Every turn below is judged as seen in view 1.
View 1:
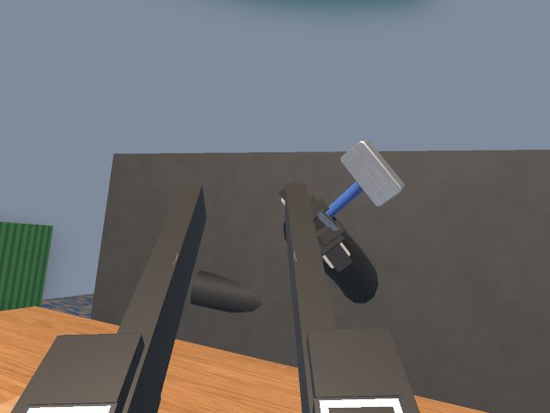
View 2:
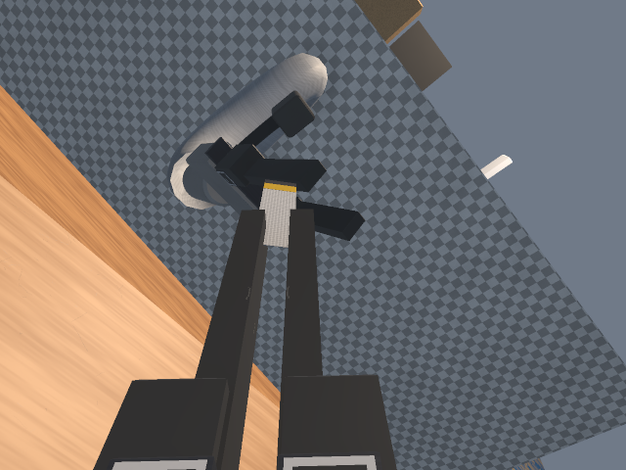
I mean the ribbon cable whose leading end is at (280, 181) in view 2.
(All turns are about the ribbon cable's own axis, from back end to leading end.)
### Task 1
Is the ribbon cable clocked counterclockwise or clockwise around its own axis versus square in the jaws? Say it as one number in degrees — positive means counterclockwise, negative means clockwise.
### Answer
+9.2
